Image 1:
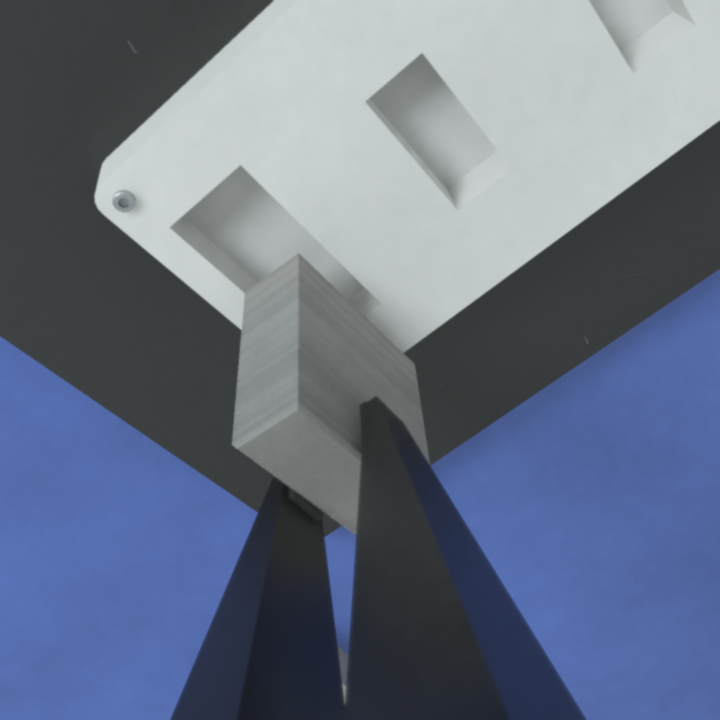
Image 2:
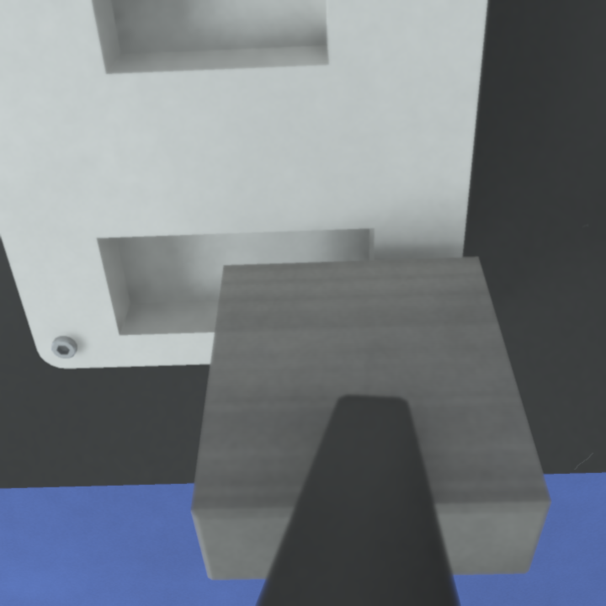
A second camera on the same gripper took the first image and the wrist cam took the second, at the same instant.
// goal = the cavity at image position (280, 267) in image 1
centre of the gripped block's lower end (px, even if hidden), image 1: (333, 327)
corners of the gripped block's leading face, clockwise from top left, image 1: (250, 290), (298, 255), (409, 361), (363, 390)
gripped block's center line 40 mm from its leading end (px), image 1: (338, 453)
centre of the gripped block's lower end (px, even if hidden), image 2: (350, 294)
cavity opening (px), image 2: (240, 284)
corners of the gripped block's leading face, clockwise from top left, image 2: (229, 265), (472, 257), (463, 321), (237, 327)
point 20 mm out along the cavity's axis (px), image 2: (230, 355)
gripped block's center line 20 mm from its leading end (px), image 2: (356, 379)
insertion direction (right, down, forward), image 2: [0.00, -0.57, 0.82]
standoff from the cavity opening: 2.4 mm
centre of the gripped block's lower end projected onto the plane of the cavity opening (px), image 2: (349, 286)
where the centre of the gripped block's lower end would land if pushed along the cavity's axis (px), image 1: (332, 321)

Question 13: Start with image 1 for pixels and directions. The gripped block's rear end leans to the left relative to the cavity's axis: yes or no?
yes

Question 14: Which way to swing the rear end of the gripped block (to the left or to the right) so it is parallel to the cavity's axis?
right

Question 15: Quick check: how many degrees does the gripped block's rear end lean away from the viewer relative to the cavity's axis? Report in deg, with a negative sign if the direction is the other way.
4

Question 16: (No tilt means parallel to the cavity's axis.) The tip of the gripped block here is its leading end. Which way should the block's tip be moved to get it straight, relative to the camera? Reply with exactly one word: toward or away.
away

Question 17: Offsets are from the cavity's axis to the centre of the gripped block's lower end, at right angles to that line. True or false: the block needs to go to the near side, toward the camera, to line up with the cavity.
True

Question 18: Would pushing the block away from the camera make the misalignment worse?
Yes
